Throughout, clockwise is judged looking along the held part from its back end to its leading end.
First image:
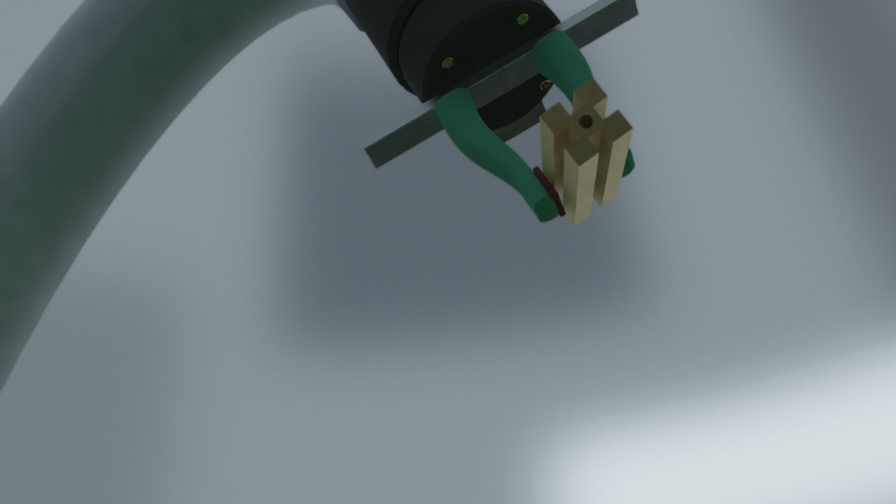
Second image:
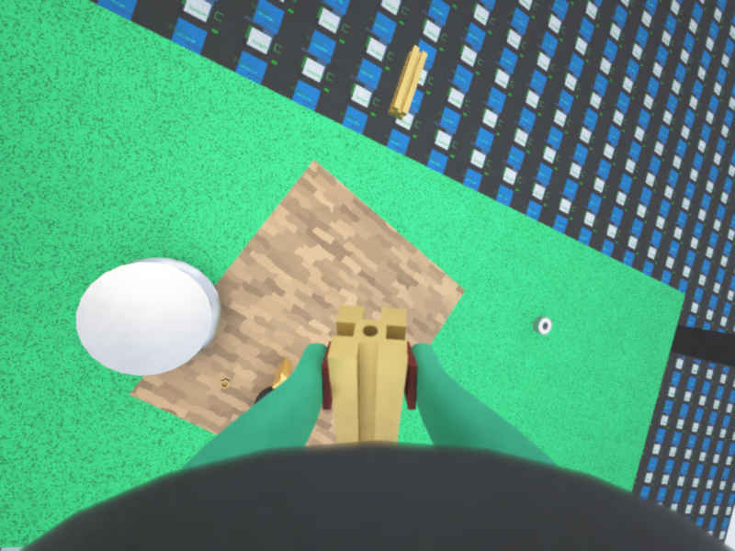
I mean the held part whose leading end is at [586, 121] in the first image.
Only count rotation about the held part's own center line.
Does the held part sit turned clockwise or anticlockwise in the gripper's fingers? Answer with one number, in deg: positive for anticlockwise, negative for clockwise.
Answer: -4.9

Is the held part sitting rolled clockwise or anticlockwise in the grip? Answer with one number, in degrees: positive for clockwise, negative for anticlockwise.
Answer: +4.9

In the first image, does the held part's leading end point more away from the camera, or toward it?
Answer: toward
